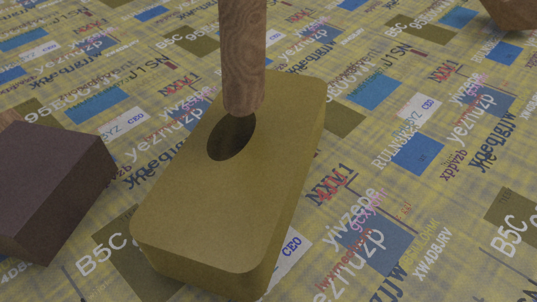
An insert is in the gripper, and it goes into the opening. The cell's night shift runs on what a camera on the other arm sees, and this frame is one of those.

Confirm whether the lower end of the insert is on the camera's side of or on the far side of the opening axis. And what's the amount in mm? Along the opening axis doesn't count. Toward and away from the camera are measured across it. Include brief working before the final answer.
Leading end at (244, 99), opening at (232, 132)
Gap along the axis ≈ 21.5 mm
Pushed straight in, it lands at (247, 129)
Its miss has a component of 1.1 px away from the camera
Scale that way ≈ 1.24 px/mm
Offset = 1.1 / 1.24 = 0.9 mm
So: Far side, 0.9 mm

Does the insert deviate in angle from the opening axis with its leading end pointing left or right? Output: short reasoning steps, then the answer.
Leading end at (244, 99)
30 mm back along its center line: (243, 40)
If it were straight, that would be at (238, 47)
The difference has a component of 6.6 px right
At about 2.18 px/mm, that's 6.6 / 2.18 = 3.0 mm
Its back end leans asin(3.0 / 30) = 6° that way, so its leading end points left
So: Left

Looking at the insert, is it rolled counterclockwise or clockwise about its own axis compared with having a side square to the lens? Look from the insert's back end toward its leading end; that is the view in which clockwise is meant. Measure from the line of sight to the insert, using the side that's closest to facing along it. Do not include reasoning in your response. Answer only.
Clockwise

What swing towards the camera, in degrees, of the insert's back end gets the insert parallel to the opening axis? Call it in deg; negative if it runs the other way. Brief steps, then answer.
If it were straight, the insert would be seen about 51° from end-on
It's seen about 64° from end-on
Its back end leans 64 - 51 = 13° away from the camera, so its leading end points towards the camera
So: 13

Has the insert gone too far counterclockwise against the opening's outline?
Yes

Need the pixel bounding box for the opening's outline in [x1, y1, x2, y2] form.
[206, 107, 255, 161]

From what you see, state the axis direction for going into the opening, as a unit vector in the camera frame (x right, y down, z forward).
[0.04, 0.67, 0.74]

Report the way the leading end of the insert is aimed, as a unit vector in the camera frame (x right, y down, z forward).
[-0.03, 0.83, 0.56]
